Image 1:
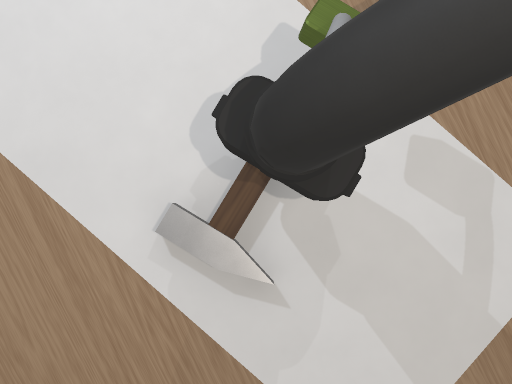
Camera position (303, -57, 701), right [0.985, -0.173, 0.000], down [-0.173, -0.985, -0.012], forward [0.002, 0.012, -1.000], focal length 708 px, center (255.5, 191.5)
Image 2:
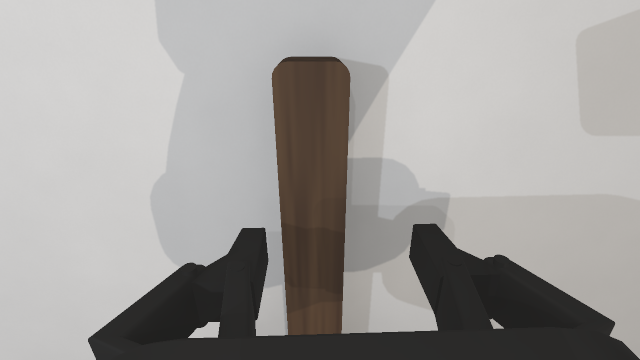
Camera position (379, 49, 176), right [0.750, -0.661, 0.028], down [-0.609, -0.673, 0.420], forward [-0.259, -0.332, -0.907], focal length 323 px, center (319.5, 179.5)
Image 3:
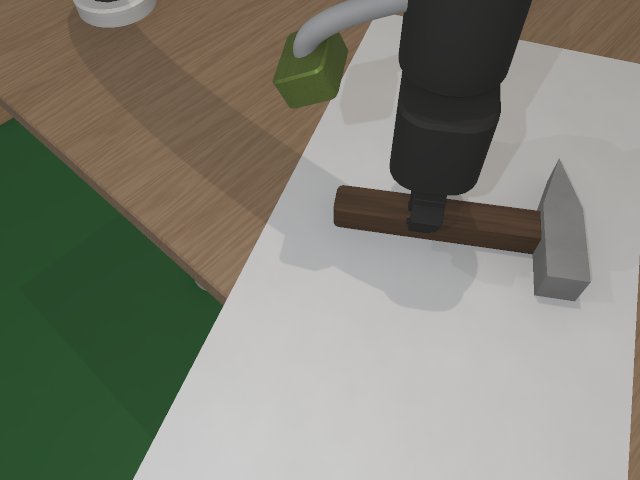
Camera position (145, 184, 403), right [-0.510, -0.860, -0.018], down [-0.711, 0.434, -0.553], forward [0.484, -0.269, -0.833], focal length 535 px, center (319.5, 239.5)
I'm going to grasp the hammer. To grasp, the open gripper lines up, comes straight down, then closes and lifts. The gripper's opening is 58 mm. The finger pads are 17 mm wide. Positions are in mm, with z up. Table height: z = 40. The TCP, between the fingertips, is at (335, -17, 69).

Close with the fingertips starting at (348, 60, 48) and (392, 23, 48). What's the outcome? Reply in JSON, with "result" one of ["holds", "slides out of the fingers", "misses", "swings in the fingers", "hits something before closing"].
{"result": "swings in the fingers"}
